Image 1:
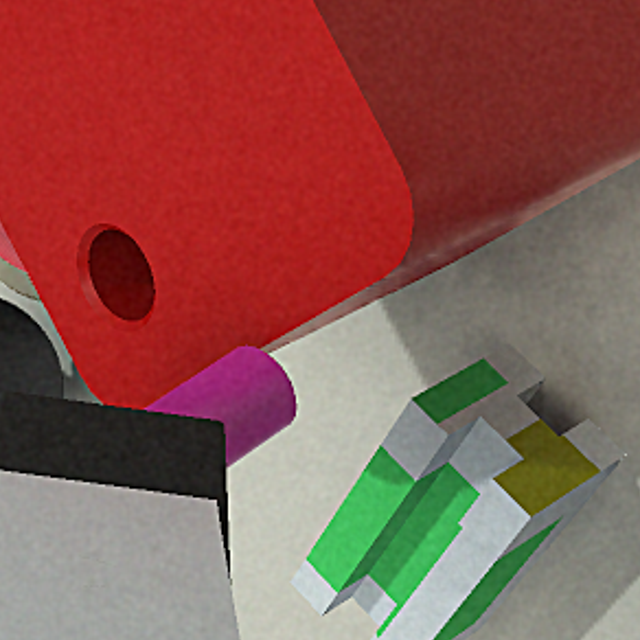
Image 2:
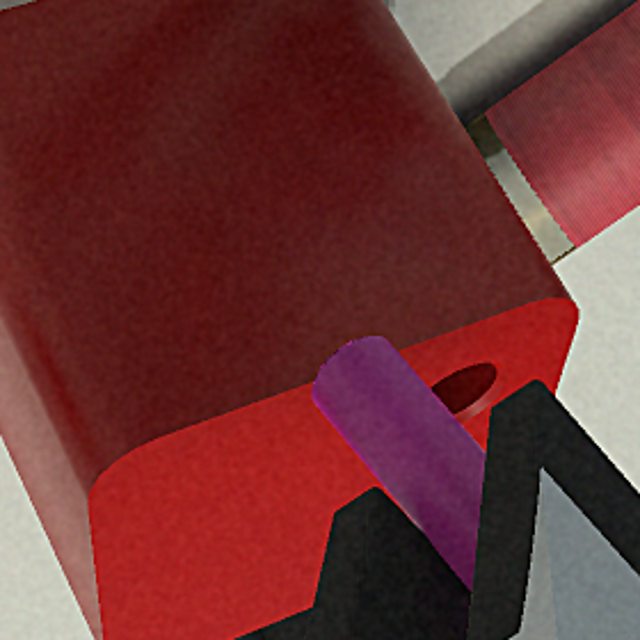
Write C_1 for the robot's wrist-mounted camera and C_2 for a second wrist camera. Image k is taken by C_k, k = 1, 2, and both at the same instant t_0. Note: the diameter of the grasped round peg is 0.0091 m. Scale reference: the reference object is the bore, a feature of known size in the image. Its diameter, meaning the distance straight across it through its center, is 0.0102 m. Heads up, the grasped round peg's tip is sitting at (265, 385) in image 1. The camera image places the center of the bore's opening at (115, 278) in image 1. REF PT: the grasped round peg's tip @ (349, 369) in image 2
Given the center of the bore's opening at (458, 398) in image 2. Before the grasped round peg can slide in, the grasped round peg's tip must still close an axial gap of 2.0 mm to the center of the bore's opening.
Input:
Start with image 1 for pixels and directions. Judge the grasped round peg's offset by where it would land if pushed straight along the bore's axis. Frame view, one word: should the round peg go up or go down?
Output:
up
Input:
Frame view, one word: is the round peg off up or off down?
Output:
down
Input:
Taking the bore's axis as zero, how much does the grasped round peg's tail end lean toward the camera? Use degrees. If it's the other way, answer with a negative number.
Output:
-8
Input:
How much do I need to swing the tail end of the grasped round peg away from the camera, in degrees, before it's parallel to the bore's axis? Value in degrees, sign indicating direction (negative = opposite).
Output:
-8
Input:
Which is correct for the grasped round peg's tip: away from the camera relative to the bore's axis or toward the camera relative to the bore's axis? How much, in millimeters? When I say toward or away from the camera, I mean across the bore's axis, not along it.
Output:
Toward, 17 mm
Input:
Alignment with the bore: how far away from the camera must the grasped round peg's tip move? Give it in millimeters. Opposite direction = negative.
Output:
17
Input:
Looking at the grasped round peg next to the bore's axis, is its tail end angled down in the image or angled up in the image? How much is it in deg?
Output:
Down, 7 deg
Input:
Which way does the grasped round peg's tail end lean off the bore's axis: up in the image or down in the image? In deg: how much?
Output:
Down, 7 deg
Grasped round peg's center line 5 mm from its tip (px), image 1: (229, 409)
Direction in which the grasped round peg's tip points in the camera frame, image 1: [0.75, -0.50, 0.43]
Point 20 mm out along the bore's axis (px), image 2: (548, 551)
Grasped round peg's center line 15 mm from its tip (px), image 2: (442, 478)
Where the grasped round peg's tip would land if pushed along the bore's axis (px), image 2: (339, 353)
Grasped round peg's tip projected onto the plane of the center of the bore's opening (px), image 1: (278, 378)
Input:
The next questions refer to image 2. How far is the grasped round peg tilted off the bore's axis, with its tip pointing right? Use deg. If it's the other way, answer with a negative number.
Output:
-10
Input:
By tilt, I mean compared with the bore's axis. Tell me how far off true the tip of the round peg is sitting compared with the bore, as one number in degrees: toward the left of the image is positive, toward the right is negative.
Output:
10°
